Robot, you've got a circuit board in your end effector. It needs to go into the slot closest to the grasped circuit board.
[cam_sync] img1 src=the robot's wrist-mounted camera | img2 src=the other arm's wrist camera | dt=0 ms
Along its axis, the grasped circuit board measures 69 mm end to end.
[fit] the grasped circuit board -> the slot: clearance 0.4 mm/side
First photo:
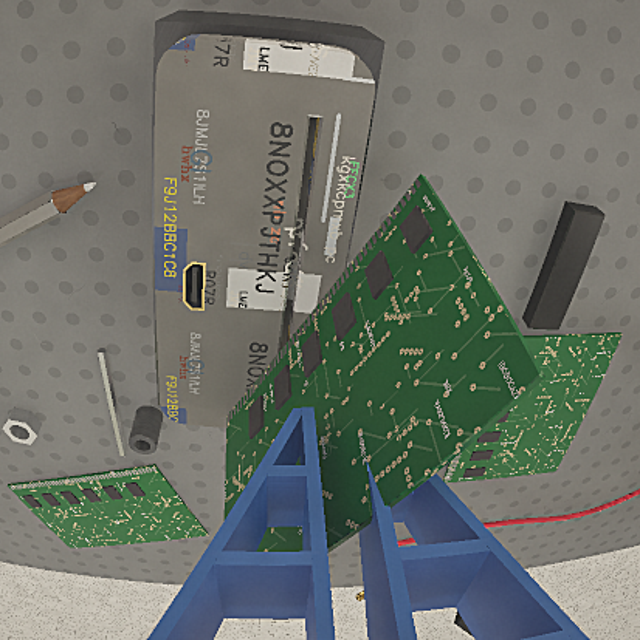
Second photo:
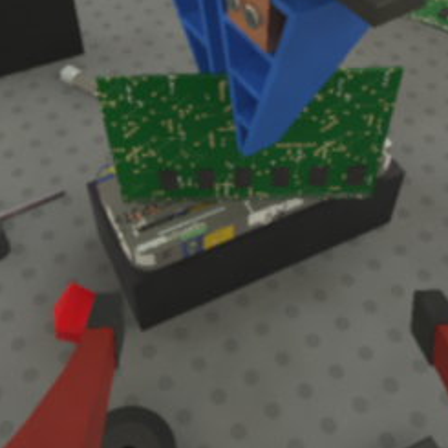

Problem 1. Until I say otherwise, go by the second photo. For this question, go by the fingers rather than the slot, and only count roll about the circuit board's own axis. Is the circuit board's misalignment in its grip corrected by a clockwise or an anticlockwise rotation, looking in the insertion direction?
Anticlockwise
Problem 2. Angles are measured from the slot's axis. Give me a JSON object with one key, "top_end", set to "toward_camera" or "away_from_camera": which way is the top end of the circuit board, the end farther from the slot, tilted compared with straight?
{"top_end": "toward_camera"}
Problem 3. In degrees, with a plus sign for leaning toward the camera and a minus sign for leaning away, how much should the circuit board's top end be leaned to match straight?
-3°
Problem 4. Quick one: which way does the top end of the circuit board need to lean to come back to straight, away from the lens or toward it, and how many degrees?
Away from the lens, 3°
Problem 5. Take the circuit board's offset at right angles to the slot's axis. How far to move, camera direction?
8.1 mm away from the camera.
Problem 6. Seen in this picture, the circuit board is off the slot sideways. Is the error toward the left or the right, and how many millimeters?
Toward the left, 1.1 mm
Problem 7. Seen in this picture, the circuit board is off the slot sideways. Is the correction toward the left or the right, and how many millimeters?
Toward the right, 1.1 mm
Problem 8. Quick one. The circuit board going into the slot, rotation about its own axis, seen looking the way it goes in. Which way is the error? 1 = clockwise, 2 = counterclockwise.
1
